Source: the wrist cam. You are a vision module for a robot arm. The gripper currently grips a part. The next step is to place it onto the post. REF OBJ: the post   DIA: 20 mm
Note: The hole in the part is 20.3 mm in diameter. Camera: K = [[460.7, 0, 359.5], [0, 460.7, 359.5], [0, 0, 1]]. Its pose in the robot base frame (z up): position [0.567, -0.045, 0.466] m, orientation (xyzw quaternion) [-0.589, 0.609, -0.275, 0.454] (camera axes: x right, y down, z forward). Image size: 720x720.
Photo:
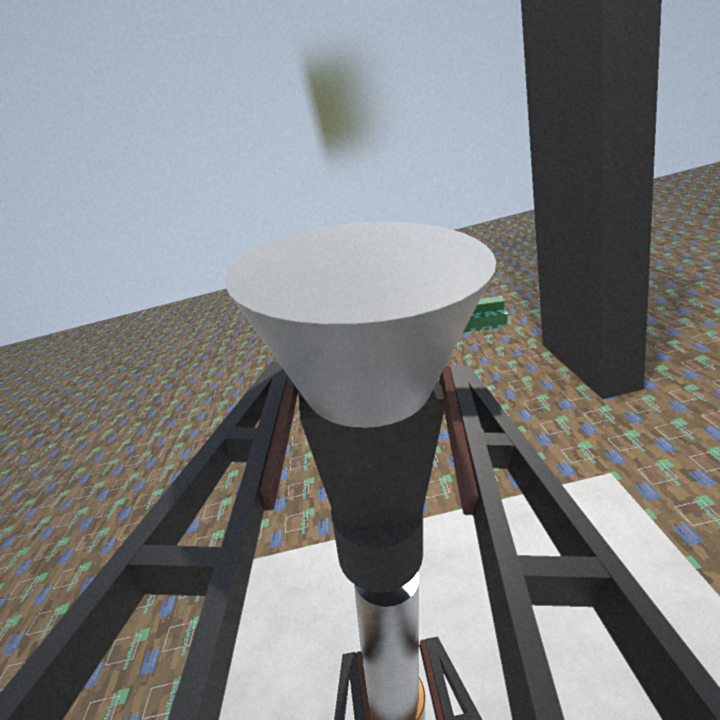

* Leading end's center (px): (380, 551)
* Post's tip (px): (385, 576)
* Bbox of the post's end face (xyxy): [353, 549, 418, 606]
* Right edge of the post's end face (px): (418, 574)
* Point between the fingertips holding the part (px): (369, 372)
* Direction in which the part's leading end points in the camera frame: [0.07, 0.84, 0.54]
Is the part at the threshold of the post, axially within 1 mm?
No
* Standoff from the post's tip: 12.0 mm
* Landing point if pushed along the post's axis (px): (381, 579)
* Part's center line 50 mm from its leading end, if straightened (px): (371, 408)
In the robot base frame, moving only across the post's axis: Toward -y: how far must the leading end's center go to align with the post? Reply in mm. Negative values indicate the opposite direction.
1.1
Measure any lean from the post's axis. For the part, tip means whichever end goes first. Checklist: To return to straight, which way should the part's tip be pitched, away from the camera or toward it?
The tip should be pitched 5.0° toward the camera.
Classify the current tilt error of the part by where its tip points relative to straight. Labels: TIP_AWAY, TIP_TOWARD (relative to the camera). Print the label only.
TIP_AWAY
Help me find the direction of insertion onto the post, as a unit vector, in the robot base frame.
[0.00, 0.17, -0.99]
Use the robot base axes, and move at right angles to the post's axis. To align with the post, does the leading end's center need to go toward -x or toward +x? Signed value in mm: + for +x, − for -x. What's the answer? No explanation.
1.1
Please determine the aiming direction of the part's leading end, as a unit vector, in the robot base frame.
[0.09, 0.17, -0.98]
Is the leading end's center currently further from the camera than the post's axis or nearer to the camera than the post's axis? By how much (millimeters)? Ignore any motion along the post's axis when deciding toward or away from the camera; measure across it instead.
Nearer, 0.9 mm
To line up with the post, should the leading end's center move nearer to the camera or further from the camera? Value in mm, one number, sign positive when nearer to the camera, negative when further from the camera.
-0.9
